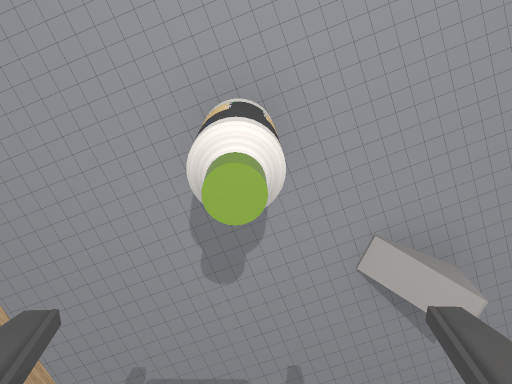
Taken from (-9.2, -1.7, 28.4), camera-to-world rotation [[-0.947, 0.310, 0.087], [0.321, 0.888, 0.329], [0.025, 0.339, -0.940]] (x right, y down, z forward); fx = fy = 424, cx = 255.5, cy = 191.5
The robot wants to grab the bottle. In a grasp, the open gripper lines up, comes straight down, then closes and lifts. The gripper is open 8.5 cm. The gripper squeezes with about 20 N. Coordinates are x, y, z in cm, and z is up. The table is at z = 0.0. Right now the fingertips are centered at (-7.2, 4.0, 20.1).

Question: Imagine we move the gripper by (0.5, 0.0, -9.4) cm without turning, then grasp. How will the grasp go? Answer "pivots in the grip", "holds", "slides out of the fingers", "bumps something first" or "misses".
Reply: holds

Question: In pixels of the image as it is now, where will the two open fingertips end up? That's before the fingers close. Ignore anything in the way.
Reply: (138, 187) and (330, 186)

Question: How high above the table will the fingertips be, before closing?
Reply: 10.6 cm

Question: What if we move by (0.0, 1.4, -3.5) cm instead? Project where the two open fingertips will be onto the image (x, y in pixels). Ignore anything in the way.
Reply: (126, 281) and (389, 279)

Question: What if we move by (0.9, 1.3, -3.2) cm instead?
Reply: (95, 294) and (363, 292)

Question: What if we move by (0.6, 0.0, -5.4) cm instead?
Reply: (108, 226) and (348, 225)
